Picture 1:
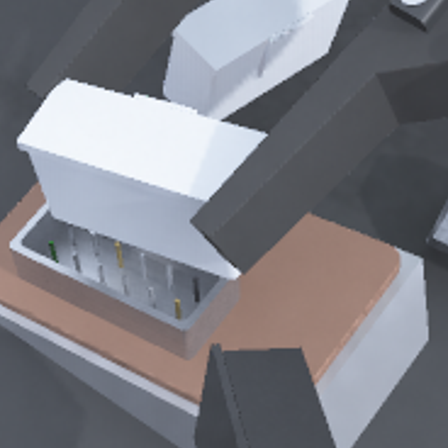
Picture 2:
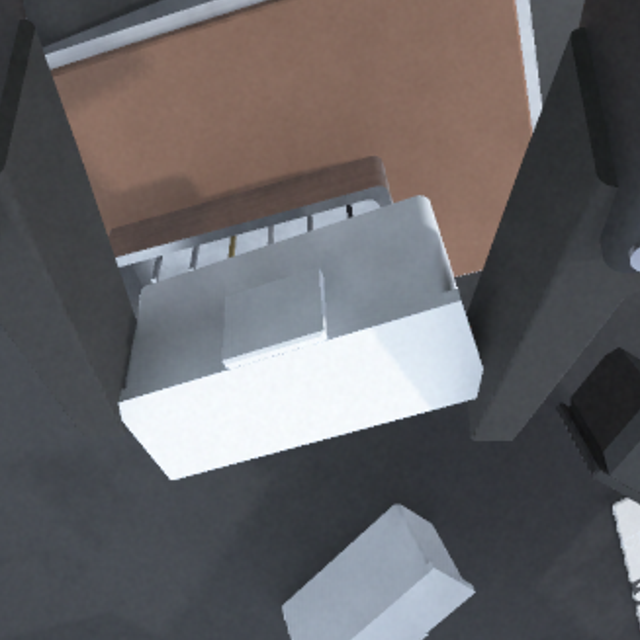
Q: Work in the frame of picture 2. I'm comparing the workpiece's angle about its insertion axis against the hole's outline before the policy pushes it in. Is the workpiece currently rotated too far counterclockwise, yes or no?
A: Yes.

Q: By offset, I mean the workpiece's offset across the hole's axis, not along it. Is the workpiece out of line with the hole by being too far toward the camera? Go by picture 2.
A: Yes

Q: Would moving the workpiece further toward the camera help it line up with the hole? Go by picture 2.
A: No

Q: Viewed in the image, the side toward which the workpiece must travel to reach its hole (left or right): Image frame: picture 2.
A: Left

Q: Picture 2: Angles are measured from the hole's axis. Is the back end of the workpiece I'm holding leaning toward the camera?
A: No.

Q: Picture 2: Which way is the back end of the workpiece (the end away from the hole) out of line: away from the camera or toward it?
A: Away from the camera

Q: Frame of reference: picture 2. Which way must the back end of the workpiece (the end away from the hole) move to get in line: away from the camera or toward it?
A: Toward it

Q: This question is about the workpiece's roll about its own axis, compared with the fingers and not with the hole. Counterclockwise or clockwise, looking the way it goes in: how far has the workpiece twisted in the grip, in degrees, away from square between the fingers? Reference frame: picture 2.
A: counterclockwise, 22 degrees
